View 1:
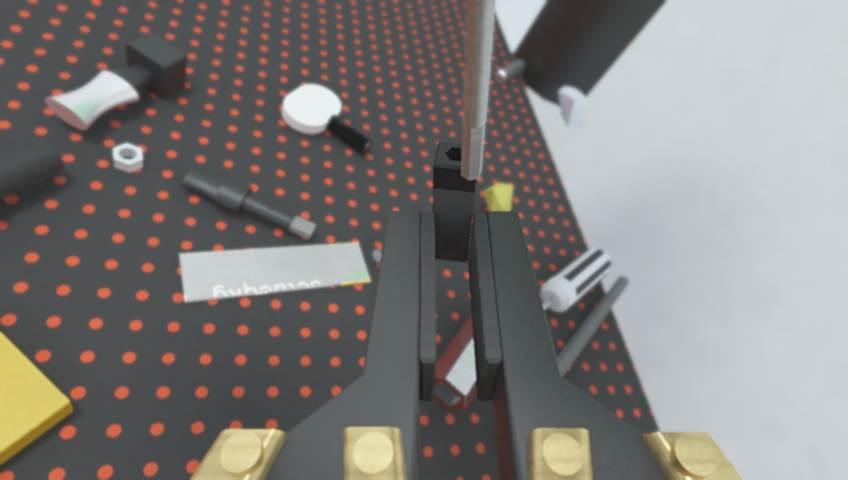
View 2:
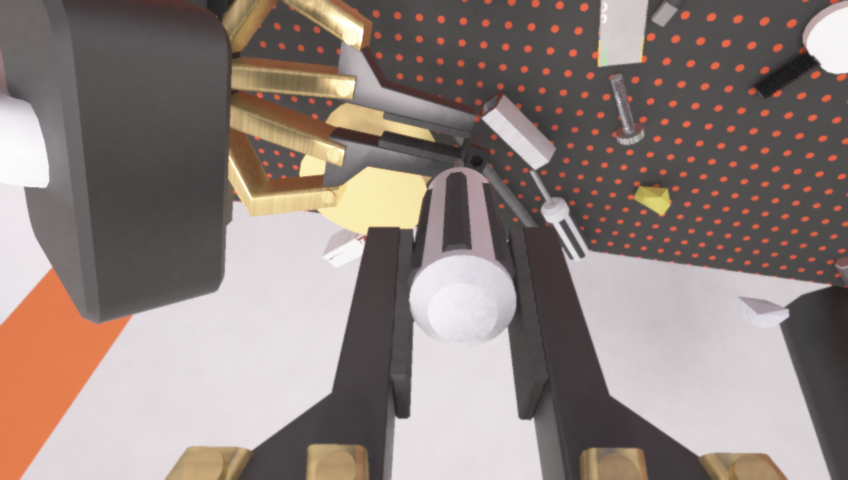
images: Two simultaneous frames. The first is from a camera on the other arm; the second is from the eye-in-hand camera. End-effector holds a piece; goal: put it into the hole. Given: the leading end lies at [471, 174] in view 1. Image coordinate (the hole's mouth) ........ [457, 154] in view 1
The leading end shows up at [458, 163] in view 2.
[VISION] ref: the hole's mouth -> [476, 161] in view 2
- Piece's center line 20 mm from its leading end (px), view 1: [478, 53]
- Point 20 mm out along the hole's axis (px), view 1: [465, 34]
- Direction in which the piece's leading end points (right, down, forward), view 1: [0.03, 0.64, 0.76]
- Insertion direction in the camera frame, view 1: [0.00, 0.66, 0.75]
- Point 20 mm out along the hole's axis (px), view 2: [480, 182]
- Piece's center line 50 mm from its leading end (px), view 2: [460, 224]
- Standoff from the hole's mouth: 0.2 mm
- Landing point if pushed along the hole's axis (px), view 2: [458, 163]
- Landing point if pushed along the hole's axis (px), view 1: [471, 175]
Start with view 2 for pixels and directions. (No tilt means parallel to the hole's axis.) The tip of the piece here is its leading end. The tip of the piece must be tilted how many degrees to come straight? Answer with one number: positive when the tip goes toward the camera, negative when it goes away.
+2°
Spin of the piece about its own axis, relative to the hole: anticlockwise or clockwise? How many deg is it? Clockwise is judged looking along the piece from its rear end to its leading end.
Anticlockwise, 21°
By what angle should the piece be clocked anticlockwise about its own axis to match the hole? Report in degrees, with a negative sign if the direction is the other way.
-21
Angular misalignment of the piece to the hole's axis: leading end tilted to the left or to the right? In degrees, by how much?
0°
